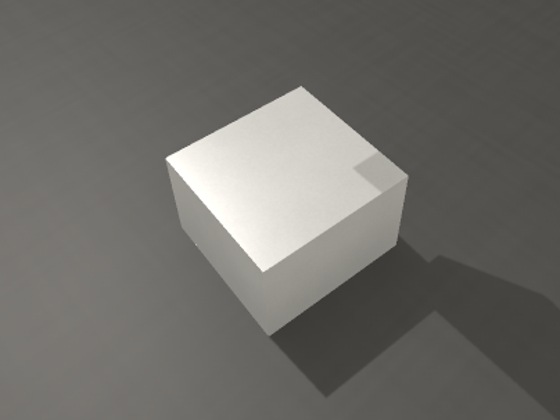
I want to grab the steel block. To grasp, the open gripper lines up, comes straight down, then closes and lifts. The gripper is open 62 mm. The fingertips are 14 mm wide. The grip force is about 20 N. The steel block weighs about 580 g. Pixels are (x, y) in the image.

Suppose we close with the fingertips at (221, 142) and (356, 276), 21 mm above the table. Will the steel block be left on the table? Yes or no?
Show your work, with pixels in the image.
Way in: clear.
The fingers overlap it by 12 mm from their tips.
Width at the pads: 46 mm
Once gripped, the pads press on it head-on.
Weight: about 580 g
Center of mass: (286, 203), 3 mm horizontally from the middle of where it's gripped
The pads can hold that.
Answer: No
